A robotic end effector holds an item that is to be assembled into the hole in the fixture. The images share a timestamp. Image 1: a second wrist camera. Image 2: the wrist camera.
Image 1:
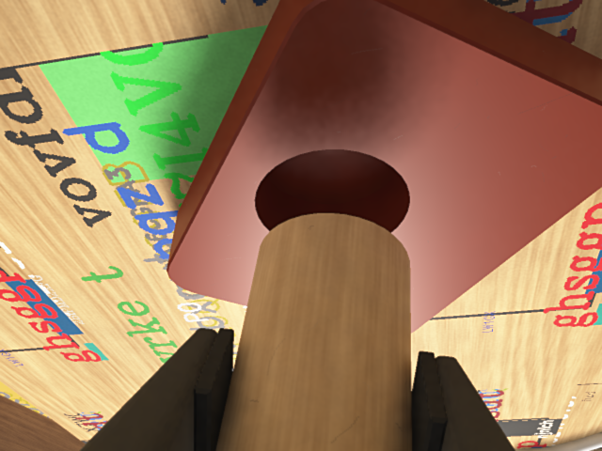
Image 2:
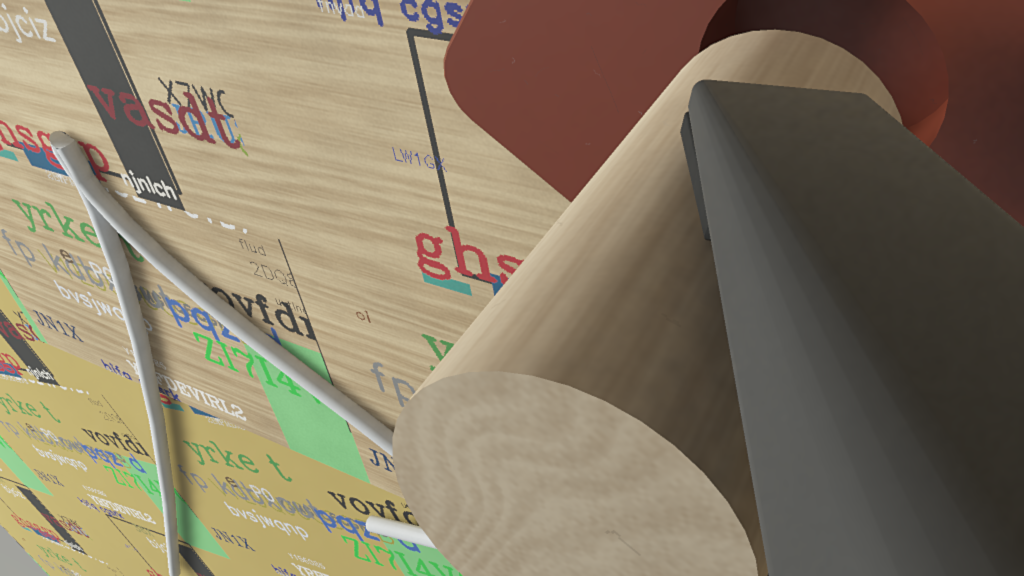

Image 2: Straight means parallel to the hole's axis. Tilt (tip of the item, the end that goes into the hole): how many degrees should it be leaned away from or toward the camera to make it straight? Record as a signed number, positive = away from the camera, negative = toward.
-6°

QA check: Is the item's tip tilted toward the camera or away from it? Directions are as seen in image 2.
The tip is tilted 6° away from the camera.

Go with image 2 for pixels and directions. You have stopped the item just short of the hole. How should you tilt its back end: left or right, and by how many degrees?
Left, 2°
